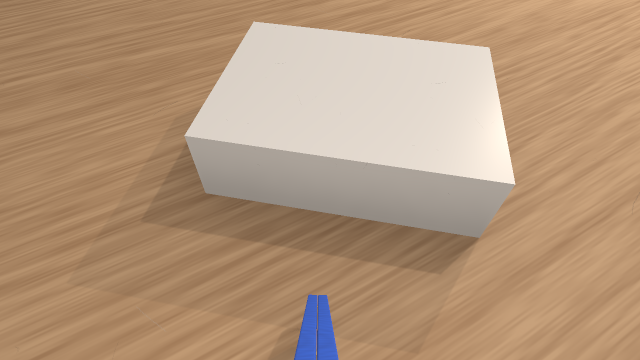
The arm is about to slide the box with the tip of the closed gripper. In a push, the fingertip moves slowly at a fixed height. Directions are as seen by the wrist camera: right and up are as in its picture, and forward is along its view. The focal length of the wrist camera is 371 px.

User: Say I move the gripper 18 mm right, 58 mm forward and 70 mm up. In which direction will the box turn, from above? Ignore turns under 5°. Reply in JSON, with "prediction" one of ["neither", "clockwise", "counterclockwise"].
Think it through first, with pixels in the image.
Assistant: The push goes from (317, 307) to (351, 140).
In the image, it goes mostly up.
The center of mass is at (353, 117). Projected to the push's height, it's at (352, 130).
The push's line passes through the center of mass.
Pushing up, through the center of mass, slides it with almost no turn.
Answer: {"prediction": "neither"}
